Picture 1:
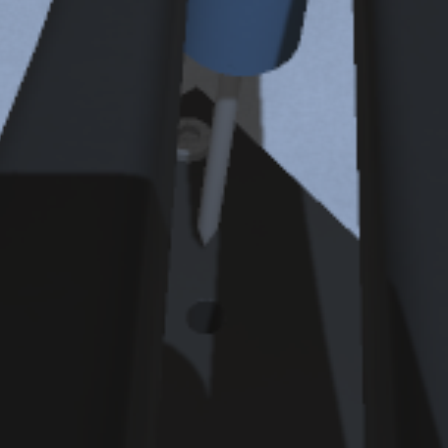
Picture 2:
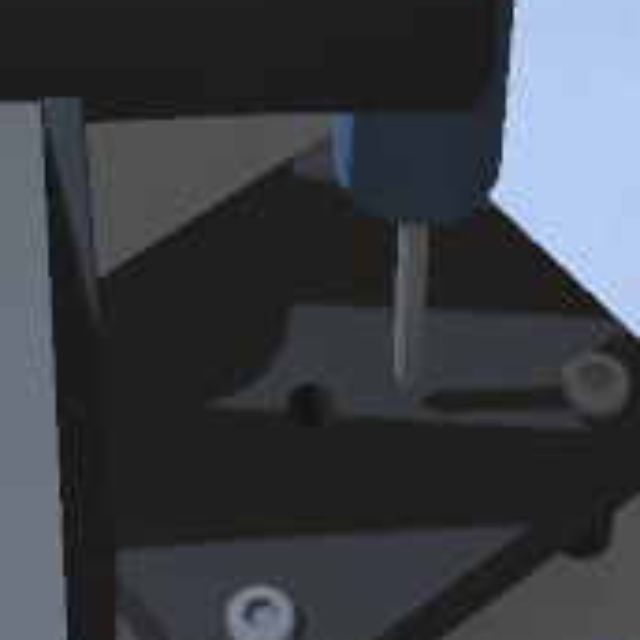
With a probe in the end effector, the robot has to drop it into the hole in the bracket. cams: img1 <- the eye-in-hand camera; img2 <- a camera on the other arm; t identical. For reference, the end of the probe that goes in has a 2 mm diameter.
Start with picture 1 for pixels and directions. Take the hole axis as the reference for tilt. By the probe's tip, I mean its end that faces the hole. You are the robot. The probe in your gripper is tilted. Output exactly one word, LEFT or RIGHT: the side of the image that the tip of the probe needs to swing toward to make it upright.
RIGHT
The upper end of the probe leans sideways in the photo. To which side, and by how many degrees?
Right, 4°
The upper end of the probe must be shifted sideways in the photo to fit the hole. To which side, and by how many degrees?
Left, 4°
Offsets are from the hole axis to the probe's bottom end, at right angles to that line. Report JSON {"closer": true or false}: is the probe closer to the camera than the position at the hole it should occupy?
{"closer": false}
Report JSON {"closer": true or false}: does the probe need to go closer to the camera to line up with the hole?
{"closer": true}
